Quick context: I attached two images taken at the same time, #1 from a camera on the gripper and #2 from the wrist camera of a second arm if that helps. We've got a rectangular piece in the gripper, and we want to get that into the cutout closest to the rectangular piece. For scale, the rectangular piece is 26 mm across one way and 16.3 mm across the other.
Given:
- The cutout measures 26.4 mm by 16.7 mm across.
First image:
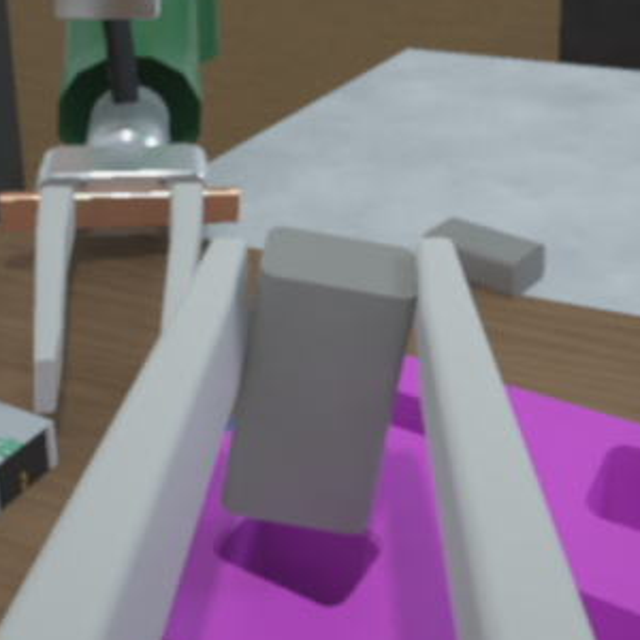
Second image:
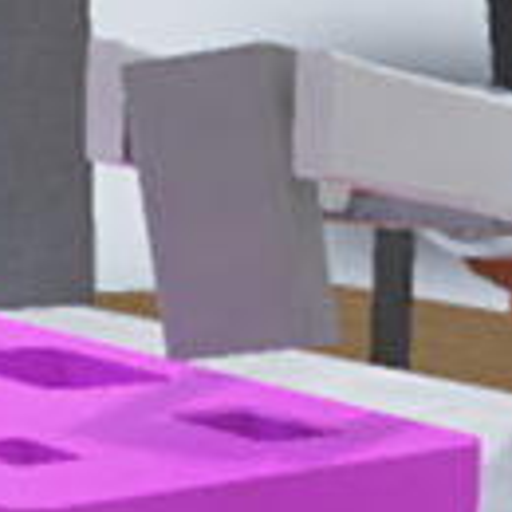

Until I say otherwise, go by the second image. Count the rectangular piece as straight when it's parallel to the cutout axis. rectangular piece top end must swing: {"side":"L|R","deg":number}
{"side":"R","deg":9}
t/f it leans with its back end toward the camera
false
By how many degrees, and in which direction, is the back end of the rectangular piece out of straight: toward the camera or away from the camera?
7°, away from the camera
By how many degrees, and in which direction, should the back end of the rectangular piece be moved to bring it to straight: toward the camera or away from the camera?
7°, toward the camera
